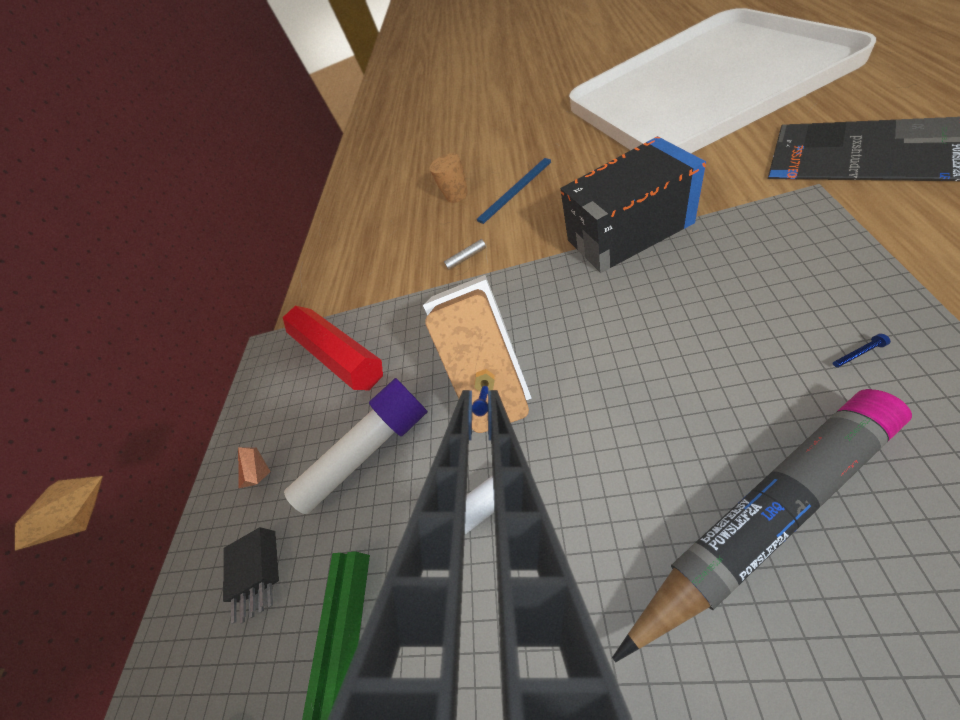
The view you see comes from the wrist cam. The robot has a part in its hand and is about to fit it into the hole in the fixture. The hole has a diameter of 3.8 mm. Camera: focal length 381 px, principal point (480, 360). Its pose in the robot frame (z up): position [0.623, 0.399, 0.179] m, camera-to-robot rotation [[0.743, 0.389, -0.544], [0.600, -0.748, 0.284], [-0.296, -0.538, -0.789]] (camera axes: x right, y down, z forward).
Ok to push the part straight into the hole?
Not yet. Tilt the part's tail end 5° right and 4° farther from the camera, pivoting on its leading end. Move the part 3 mm farther from the camera. Then guide it straight in.

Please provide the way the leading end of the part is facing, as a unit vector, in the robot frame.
[-0.54, 0.49, -0.68]

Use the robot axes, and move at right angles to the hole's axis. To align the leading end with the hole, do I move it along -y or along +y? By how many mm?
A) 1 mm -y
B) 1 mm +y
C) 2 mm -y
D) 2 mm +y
C

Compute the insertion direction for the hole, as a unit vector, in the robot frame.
[-0.63, 0.49, -0.60]

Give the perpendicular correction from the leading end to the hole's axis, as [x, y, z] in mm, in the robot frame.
[0.5, -1.9, -2.1]
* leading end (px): (485, 389)
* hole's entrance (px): (484, 383)
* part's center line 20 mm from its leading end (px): (480, 405)
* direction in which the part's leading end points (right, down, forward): [0.09, -0.21, 0.97]
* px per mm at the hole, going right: 2.3
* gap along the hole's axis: 14 mm
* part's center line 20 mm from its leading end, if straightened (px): (485, 409)
